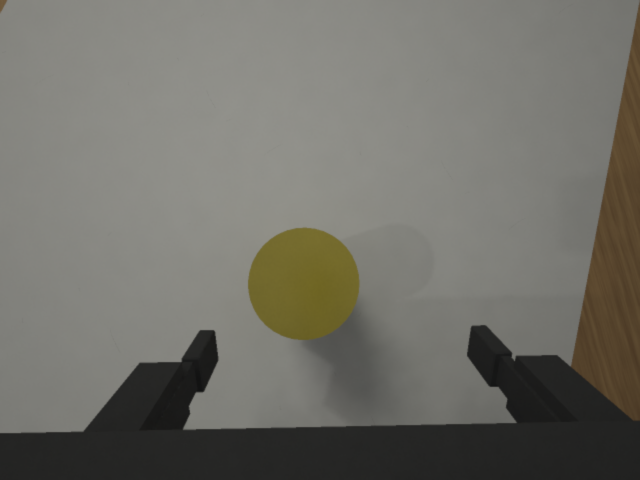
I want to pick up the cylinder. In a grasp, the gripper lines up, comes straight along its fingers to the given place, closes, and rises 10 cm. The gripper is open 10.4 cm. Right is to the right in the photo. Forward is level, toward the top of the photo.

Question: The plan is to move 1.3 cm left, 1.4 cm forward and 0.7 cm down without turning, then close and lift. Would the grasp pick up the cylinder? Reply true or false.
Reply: true

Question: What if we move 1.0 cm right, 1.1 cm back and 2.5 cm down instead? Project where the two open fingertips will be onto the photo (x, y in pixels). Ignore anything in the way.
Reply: (254, 358) and (466, 355)

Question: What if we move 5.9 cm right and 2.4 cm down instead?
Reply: (352, 336) and (563, 332)

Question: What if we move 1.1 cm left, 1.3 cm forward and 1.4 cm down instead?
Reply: (205, 311) and (429, 307)
